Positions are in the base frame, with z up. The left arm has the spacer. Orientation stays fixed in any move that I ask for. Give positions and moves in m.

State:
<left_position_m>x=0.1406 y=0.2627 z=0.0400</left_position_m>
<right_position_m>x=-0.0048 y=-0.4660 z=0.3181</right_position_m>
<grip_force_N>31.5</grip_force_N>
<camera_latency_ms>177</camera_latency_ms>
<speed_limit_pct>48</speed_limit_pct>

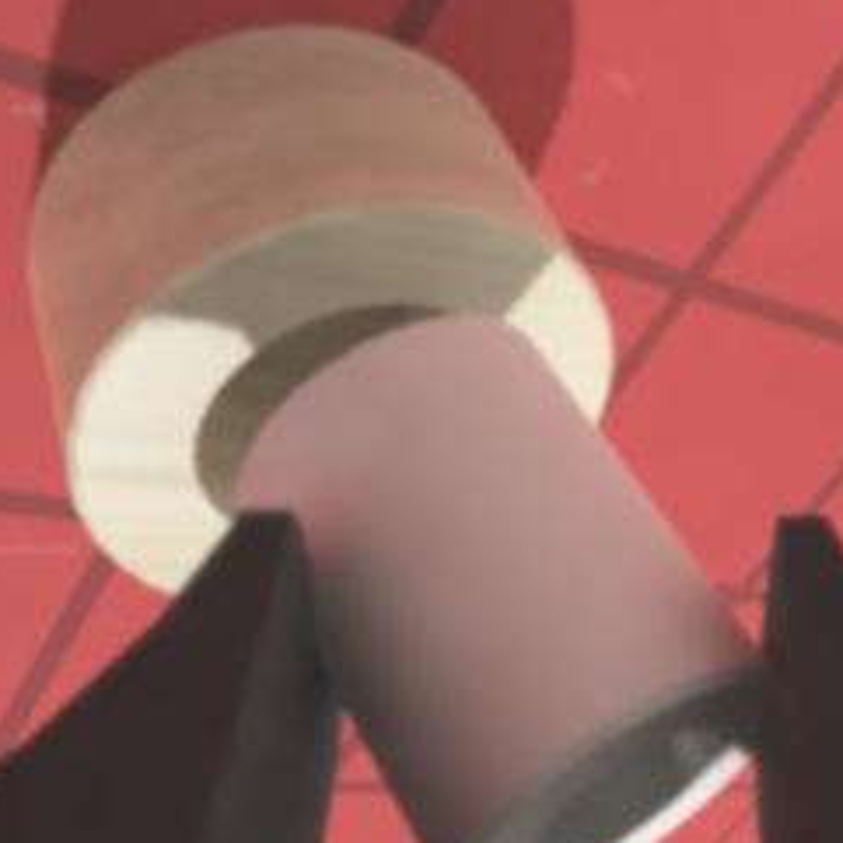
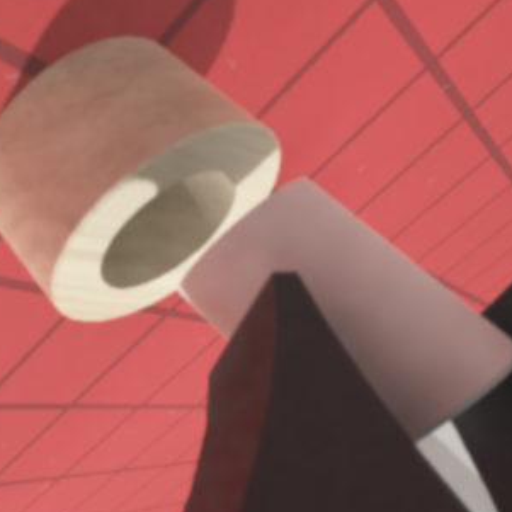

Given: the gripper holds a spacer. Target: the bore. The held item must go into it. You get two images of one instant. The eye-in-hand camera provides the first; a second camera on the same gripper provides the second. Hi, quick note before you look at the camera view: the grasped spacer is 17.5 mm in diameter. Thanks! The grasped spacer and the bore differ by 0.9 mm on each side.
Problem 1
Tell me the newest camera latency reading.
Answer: 177 ms
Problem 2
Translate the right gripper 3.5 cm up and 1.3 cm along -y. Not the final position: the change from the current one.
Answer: x=0.0000 y=-0.0130 z=0.0350
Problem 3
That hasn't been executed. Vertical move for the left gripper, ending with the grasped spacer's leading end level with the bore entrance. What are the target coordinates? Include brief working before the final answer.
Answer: Now at x=0.1406 y=0.2627 z=0.0400
Move by x=0.0000 y=0.0000 z=-0.0080
x: 0.1406 + 0.0000 = 0.1406
y: 0.2627 + 0.0000 = 0.2627
z: 0.0400 - 0.0080 = 0.0320
=> x=0.1406 y=0.2627 z=0.0320
